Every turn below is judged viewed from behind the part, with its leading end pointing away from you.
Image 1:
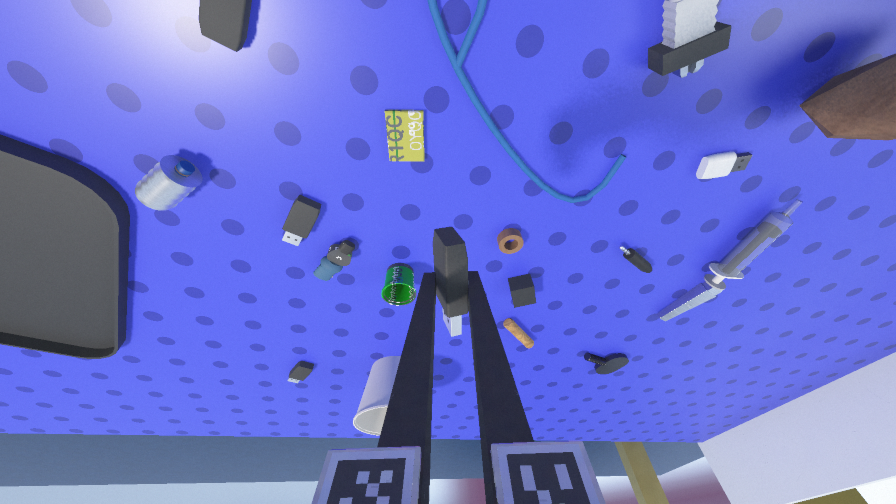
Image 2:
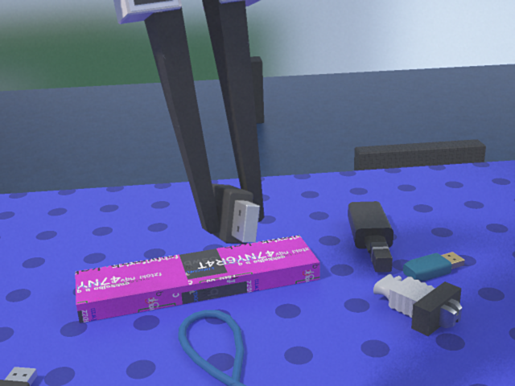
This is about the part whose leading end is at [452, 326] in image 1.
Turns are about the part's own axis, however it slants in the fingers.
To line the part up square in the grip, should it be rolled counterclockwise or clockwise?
clockwise
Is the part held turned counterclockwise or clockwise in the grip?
counterclockwise
